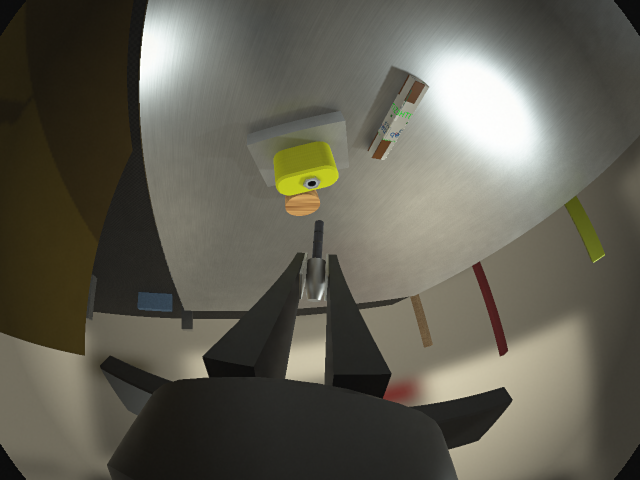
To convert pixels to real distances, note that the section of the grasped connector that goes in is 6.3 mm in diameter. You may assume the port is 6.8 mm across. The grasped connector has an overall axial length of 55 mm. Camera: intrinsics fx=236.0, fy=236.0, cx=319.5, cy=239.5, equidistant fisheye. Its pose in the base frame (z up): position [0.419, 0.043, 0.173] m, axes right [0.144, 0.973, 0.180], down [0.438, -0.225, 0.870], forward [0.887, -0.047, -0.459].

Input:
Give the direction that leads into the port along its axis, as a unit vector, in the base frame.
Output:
[0.00, 0.00, -1.00]

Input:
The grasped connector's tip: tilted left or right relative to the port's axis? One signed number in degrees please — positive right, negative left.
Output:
14

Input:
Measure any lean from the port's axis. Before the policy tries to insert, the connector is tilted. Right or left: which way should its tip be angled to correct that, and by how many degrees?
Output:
Left, 14 degrees

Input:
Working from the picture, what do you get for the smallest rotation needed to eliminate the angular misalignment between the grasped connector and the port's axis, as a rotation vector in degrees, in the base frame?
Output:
[-14, 2, 0]
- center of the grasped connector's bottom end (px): (319, 221)
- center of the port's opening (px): (311, 183)
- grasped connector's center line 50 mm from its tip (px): (314, 291)
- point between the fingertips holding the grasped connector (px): (316, 263)
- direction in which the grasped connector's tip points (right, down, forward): [0.06, -0.88, 0.47]
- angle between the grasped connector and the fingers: 46 deg
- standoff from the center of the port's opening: 36.6 mm
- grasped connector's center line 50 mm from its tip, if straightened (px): (334, 290)
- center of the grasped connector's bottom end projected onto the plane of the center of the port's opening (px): (311, 182)
